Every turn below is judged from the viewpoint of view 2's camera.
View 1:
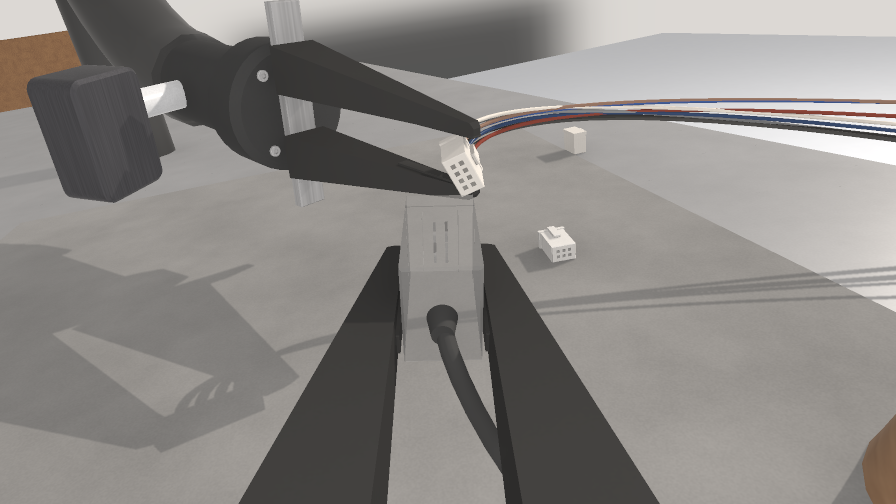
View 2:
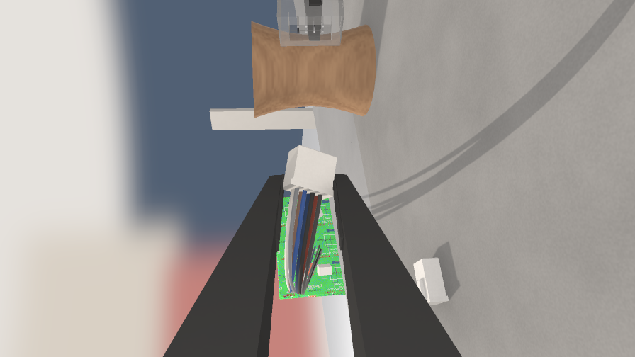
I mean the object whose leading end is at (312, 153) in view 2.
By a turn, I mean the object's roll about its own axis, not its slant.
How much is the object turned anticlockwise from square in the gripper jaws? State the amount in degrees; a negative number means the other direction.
-27

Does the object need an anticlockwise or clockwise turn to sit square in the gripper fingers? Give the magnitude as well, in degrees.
27° anticlockwise
